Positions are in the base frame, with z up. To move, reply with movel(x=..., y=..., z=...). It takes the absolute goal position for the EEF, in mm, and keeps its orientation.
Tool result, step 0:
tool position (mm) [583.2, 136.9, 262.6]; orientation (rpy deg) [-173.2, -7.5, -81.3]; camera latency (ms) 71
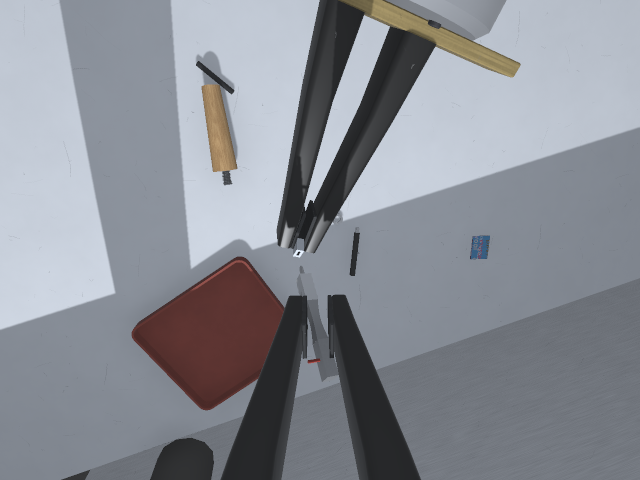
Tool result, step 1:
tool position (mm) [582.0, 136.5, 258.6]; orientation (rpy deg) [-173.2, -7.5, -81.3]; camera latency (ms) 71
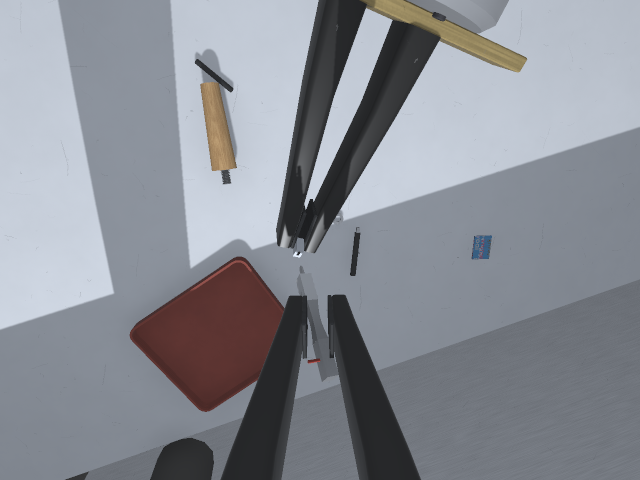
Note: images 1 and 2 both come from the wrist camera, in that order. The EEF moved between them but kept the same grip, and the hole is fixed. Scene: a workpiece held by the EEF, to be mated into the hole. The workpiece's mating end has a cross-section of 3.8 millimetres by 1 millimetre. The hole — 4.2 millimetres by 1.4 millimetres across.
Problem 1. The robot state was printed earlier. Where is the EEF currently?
[582.0, 136.5, 258.6]
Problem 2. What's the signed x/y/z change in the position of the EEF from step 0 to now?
[-1.2, -0.4, -4.0]
